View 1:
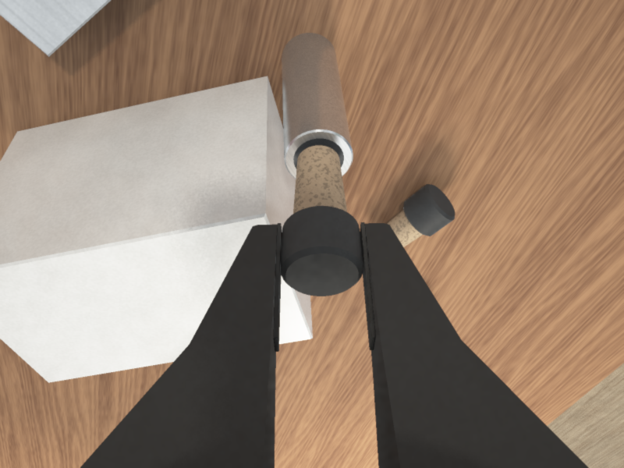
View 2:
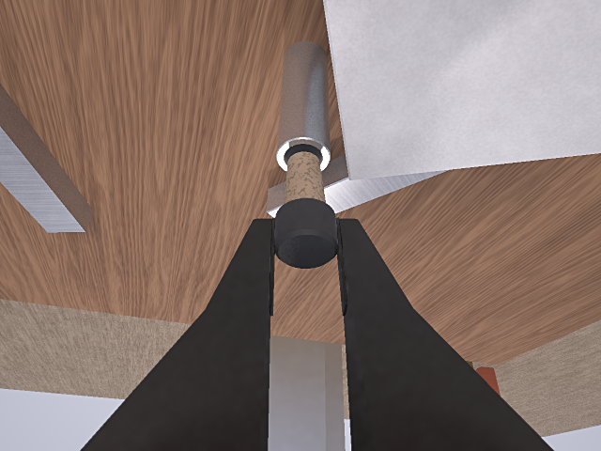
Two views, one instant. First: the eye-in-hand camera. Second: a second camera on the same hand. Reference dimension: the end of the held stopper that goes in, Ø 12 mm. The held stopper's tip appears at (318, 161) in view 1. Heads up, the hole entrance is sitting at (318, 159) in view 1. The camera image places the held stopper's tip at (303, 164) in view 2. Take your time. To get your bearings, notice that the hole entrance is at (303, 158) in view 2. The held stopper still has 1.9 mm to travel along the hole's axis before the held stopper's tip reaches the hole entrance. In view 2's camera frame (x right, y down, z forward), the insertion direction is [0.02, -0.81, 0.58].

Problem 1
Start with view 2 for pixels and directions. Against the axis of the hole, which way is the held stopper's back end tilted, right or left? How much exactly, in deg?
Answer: 2° right
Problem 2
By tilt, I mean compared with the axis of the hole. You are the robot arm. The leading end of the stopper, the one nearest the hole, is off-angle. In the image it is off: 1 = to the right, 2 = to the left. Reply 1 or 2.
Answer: 2
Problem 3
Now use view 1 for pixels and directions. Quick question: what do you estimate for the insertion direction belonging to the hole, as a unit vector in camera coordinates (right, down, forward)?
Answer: [-0.05, -0.70, 0.71]
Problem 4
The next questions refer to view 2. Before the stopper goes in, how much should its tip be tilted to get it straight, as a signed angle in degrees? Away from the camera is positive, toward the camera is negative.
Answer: -5°
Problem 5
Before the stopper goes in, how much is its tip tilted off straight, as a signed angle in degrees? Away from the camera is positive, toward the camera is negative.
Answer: +5°
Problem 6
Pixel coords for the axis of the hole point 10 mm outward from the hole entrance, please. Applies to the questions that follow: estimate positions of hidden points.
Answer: (302, 182)
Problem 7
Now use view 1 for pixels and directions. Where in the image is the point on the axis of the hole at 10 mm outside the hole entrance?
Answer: (321, 185)
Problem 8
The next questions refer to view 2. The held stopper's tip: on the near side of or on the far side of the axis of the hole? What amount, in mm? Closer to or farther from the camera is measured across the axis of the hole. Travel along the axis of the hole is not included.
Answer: 0.8 mm to the far side
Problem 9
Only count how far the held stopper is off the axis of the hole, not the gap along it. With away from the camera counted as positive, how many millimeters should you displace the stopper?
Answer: -0.8 mm
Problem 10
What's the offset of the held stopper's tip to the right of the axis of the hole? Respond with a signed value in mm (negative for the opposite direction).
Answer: 0.2
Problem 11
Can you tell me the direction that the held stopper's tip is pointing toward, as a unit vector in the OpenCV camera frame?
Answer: [-0.02, -0.76, 0.65]
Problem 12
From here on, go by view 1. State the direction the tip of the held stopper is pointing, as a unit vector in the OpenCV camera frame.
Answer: [-0.02, -0.76, 0.65]
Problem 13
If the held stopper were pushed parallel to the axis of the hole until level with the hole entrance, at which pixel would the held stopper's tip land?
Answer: (318, 156)
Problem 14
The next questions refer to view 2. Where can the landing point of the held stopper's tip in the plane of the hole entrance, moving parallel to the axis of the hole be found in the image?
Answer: (303, 160)
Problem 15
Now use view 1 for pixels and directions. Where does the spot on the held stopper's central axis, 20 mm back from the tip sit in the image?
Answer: (320, 223)
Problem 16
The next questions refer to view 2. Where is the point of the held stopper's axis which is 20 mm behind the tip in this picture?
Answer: (305, 212)
